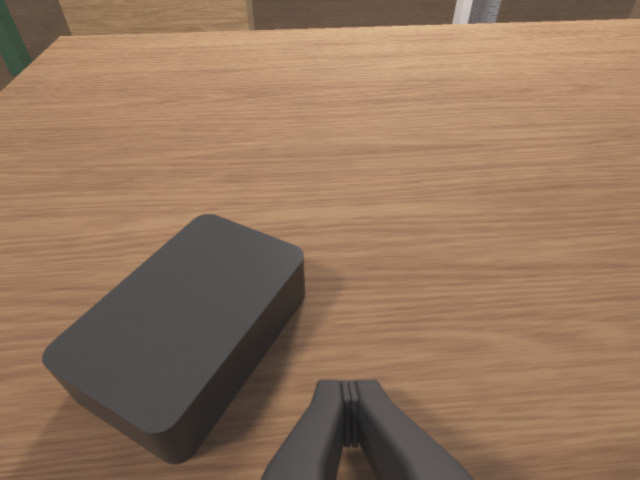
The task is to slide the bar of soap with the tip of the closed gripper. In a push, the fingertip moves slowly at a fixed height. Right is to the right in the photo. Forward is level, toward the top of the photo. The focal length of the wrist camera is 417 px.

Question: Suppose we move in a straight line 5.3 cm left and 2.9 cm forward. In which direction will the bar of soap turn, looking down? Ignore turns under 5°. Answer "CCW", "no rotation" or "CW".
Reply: no rotation
